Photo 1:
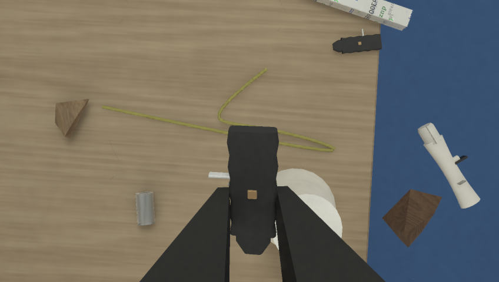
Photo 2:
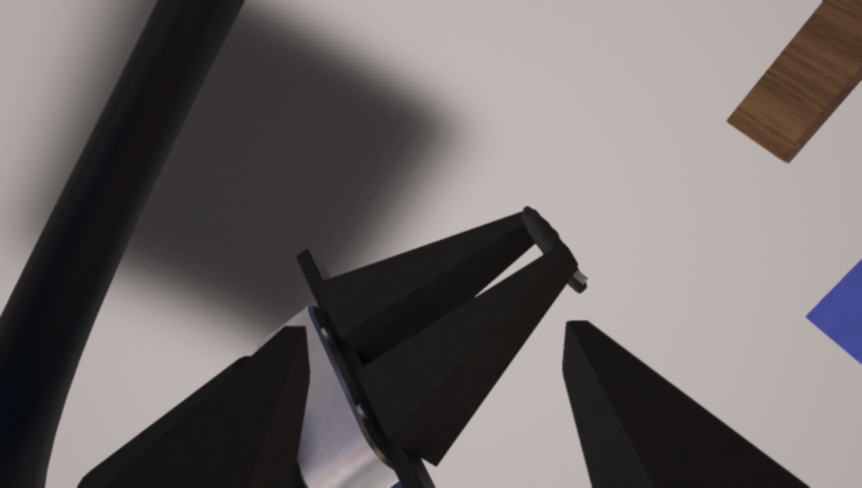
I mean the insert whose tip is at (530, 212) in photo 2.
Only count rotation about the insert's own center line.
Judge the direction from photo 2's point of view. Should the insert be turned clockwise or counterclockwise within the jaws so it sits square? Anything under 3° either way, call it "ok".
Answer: Clockwise
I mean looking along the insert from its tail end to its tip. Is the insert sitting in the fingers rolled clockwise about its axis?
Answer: Yes
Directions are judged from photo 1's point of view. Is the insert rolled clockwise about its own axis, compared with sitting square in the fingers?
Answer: Yes
